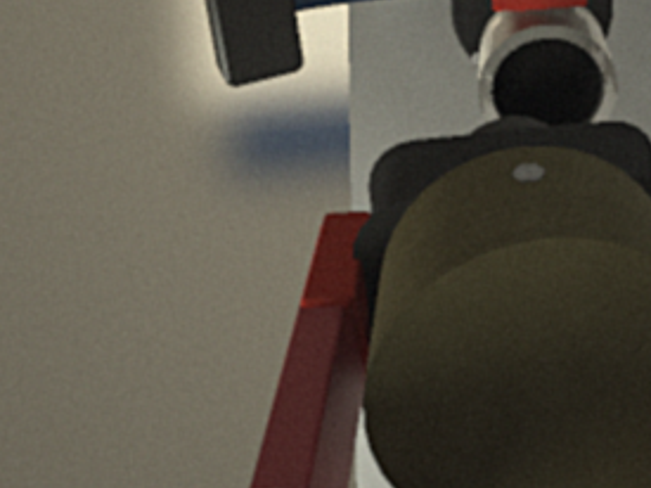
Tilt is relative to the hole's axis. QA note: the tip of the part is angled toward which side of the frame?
Left
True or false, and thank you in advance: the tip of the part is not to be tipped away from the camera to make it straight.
True
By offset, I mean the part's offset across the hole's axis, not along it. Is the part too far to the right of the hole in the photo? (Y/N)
N
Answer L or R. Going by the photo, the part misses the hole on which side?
L
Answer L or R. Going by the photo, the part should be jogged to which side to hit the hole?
R
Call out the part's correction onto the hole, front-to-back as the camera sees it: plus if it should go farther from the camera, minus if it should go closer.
-4.2 mm
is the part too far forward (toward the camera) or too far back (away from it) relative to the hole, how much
too far back, 4.2 mm
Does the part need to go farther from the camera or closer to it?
Closer to the camera, by 4.2 mm.
